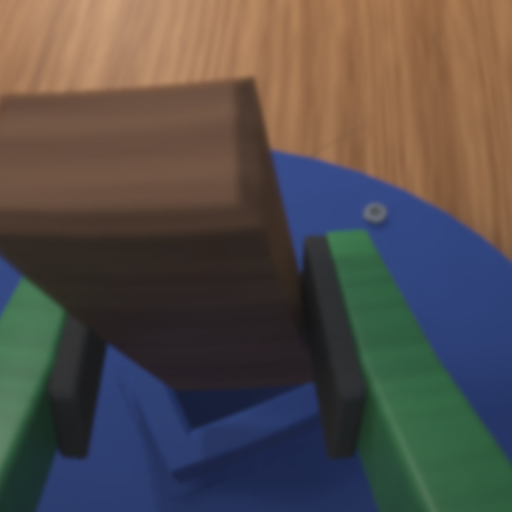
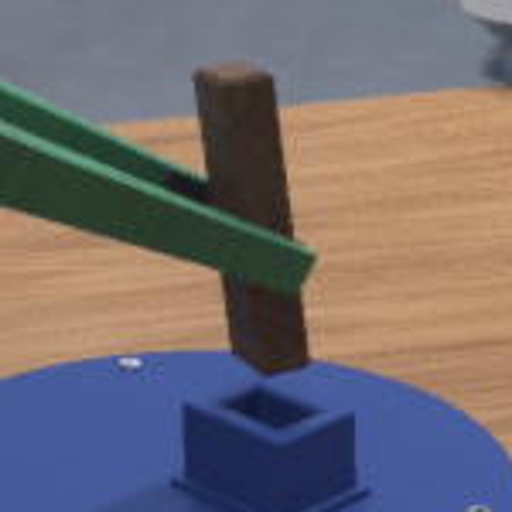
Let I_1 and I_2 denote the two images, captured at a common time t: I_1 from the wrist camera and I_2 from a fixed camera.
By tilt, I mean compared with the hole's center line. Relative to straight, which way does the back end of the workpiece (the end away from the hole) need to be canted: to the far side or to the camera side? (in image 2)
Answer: Camera side

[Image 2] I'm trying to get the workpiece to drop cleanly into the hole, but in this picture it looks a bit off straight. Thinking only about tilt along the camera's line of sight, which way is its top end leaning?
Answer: Away from the camera

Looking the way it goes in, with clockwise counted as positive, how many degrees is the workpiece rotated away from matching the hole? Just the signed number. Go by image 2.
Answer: +23

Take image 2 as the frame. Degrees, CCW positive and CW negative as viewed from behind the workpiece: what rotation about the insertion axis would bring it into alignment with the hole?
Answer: 23°

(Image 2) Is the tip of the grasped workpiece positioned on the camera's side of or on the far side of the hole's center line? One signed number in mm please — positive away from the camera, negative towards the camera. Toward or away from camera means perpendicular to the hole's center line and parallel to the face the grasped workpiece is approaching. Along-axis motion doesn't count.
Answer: -0.8

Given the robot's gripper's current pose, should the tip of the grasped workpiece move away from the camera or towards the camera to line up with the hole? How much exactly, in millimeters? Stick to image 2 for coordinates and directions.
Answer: 0.8 mm away

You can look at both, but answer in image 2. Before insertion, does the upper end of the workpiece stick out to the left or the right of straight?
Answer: left

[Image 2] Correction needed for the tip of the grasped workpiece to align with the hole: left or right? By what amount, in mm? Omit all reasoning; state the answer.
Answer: 0.8 mm left

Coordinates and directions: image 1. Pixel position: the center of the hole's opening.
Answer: [236, 373]

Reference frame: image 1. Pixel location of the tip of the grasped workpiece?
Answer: [244, 352]

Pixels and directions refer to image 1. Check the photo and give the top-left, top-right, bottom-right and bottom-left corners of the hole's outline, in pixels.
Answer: [160, 363], [277, 317], [313, 379], [191, 429]

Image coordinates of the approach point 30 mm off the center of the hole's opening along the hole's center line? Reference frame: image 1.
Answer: [234, 307]

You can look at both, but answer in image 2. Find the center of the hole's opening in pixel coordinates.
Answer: [267, 406]

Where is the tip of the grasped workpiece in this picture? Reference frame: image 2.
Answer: [271, 363]

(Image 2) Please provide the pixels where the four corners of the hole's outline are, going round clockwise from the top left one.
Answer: [217, 401], [256, 384], [319, 410], [279, 427]

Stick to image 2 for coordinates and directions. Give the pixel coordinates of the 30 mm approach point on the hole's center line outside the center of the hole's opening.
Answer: [264, 265]

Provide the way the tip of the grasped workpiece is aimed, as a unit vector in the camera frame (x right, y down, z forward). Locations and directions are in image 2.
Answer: [0.15, 0.95, 0.27]

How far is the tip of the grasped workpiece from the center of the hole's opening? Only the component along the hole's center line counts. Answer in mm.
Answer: 9.5 mm

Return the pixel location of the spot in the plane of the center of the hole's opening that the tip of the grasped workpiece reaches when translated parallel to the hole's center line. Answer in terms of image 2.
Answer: [272, 407]

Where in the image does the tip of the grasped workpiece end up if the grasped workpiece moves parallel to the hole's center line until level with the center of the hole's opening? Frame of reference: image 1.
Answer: [243, 369]

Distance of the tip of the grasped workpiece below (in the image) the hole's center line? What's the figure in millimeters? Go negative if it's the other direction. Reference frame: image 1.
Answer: -0.5

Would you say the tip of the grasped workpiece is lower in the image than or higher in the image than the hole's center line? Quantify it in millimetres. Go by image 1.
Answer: 0.5 mm higher
